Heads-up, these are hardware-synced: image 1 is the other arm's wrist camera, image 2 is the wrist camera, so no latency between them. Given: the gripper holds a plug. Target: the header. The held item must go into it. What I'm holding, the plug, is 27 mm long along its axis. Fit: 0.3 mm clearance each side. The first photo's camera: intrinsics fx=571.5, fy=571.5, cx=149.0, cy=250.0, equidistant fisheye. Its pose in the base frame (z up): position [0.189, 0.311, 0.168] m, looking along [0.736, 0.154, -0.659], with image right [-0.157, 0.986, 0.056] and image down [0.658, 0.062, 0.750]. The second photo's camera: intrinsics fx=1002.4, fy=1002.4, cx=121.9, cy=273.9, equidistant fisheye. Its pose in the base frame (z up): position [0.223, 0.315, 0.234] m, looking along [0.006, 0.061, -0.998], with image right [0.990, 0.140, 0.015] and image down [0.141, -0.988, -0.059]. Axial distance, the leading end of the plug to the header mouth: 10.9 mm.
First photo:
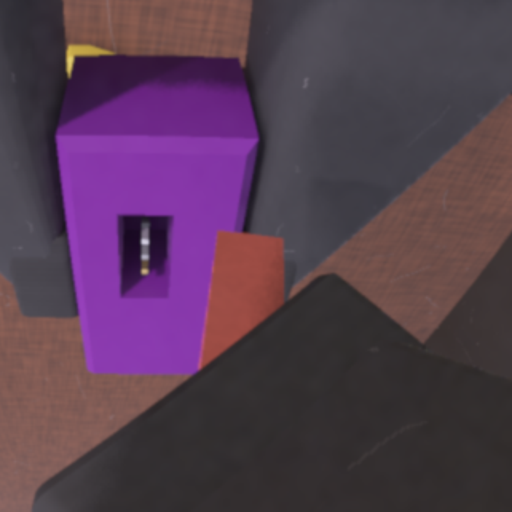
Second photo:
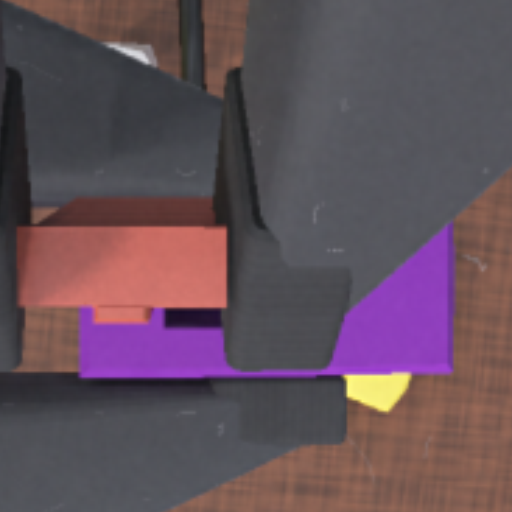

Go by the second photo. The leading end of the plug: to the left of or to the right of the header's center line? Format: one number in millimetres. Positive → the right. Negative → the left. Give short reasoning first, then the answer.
Tip at (145, 223), header at (227, 302)
Gap along the axis ≈ 10.9 mm
Pushed straight in, it lands at (142, 228)
Its miss has a component of 85.0 px to the left
Scale that way ≈ 9.39 px/mm
Offset = 85.0 / 9.39 = 9.1 mm
Answer: -9.1
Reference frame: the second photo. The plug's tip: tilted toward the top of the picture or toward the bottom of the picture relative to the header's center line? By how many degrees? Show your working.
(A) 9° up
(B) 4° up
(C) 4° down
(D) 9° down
Tip at (145, 223)
20 mm back along its center line: (128, 252)
If it were straight, that would be at (155, 209)
The difference has a component of 42.1 px toward the bottom of the picture
At about 13.28 px/mm, that's 42.1 / 13.28 = 3.2 mm
Its rear end leans asin(3.2 / 20) = 9° that way, so its tip points toward the top of the picture
Answer: A
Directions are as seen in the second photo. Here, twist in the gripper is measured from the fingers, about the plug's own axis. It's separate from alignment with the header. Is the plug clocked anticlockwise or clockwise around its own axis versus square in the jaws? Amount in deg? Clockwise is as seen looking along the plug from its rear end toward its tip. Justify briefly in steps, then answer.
Across its tip, its midline runs from (77, 223) to (214, 223)
Square in the fingers, that would run from (77, 222) to (214, 224)
So it's rolled about 0°
Answer: 0°
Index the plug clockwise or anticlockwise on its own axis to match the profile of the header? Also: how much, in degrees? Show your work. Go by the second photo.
Across its tip, its midline runs from (77, 223) to (214, 223)
Matched to the header, that would run from (77, 223) to (214, 223)
So it's rolled about 0°
Answer: 0°
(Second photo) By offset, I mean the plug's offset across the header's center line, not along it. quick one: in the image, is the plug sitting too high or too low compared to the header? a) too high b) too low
a
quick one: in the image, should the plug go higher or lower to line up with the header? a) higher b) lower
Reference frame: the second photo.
b
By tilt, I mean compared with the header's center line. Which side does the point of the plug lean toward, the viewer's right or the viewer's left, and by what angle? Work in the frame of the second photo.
The viewer's right, 6°
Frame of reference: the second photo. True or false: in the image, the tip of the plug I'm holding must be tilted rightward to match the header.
False
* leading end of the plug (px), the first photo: (239, 290)
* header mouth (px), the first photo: (144, 260)
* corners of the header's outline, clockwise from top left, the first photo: (116, 214), (174, 215), (168, 298), (120, 298)
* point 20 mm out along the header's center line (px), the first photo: (142, 435)
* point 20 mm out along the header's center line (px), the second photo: (253, 309)
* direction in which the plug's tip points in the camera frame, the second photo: [0.09, -0.16, 0.98]
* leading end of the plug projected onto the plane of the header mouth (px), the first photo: (227, 199)
